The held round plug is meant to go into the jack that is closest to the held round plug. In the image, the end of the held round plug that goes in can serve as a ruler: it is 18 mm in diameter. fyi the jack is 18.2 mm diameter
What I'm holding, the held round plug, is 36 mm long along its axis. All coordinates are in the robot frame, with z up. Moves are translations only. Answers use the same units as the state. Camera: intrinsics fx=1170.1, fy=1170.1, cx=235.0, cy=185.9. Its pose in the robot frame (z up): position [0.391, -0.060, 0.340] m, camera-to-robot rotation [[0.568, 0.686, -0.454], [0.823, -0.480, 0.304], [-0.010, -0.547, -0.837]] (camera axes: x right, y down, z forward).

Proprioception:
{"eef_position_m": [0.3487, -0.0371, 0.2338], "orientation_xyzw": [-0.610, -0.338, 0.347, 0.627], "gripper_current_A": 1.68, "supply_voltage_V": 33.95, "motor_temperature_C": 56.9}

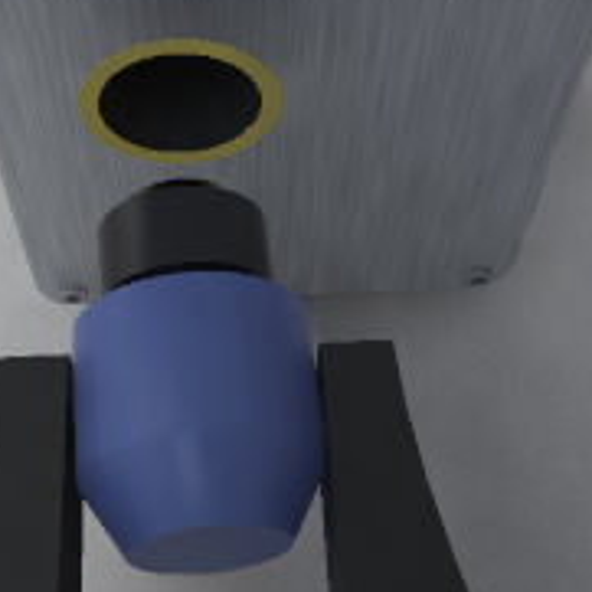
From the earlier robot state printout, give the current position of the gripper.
[0.3487, -0.0371, 0.2338]
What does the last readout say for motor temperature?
56.9 C
